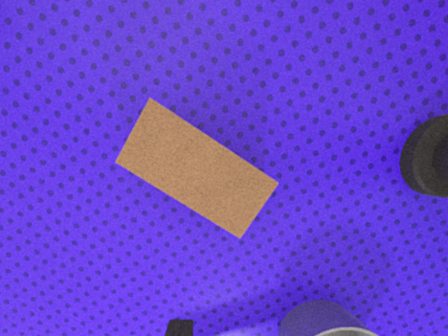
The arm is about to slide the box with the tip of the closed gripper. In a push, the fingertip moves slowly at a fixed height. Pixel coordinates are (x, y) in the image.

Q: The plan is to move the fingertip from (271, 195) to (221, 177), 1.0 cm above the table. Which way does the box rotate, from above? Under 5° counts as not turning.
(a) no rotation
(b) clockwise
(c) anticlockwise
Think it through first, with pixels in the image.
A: In the image, it goes mostly left.
The center of mass is at (198, 171).
The push's line passes through the center of mass.
Pushing left, through the center of mass, slides it with almost no turn.
Answer: a
